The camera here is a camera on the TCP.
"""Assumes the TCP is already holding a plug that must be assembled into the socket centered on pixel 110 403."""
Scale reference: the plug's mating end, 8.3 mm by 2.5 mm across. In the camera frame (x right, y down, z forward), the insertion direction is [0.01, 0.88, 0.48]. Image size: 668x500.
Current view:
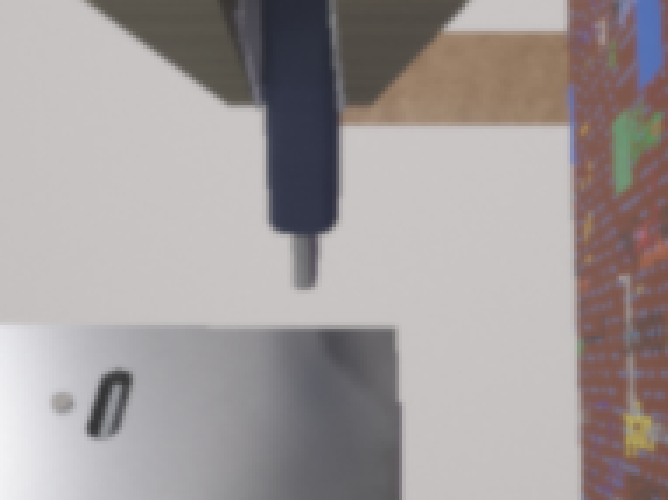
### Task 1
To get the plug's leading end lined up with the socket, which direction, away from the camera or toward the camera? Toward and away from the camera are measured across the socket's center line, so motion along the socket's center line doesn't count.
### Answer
toward

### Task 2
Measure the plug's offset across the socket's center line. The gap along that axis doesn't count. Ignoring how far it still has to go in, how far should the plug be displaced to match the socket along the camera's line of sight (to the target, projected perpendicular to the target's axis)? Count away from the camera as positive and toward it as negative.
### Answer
-15.9 mm

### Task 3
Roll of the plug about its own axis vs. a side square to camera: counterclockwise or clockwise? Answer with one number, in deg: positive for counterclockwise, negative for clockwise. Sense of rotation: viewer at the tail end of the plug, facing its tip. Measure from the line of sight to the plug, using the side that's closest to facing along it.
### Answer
-4

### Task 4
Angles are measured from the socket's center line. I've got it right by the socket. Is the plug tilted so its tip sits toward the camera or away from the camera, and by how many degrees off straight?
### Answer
Tip toward the camera, 4°

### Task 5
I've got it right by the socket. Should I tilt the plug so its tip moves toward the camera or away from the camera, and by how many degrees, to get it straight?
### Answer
Tip away from the camera, 4°

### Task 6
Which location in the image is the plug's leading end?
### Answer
(306, 269)

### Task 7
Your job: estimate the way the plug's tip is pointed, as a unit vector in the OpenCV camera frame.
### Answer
[0.00, 0.91, 0.41]

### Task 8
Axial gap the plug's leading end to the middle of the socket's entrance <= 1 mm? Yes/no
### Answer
yes

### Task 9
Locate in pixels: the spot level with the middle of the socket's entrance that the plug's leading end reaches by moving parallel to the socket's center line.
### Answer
(306, 272)

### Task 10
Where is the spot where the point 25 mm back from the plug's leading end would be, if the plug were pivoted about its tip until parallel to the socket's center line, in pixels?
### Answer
(298, 51)
